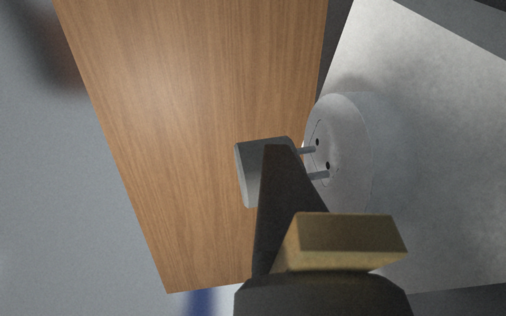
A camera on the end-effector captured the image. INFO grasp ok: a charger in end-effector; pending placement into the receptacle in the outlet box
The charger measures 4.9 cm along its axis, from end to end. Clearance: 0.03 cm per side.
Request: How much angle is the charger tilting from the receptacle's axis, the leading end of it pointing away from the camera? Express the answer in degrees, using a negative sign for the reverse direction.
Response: 1
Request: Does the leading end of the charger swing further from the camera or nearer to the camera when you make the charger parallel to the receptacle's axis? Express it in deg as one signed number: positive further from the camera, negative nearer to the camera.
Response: -1
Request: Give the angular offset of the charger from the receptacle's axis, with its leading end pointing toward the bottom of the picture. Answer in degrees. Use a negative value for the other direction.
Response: -5
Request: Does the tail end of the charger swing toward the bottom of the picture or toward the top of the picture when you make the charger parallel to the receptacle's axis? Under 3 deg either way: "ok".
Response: up
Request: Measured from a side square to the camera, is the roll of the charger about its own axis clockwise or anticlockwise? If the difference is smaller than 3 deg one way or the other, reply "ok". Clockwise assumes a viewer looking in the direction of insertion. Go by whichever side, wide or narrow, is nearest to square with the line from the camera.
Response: anticlockwise
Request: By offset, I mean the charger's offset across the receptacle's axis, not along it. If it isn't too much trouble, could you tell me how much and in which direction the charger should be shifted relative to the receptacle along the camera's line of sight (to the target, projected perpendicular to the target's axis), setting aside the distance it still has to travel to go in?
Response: 5.6 mm away from the camera
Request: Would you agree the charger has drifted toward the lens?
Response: Yes
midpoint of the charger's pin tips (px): [321, 160]
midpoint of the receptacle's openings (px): [322, 153]
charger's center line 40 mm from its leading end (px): [254, 171]
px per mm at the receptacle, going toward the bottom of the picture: 1.6
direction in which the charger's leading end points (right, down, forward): [0.98, -0.16, 0.14]
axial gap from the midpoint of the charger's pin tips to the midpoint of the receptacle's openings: 3.8 mm
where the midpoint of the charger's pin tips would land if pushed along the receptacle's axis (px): [327, 160]
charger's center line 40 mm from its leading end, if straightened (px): [253, 165]
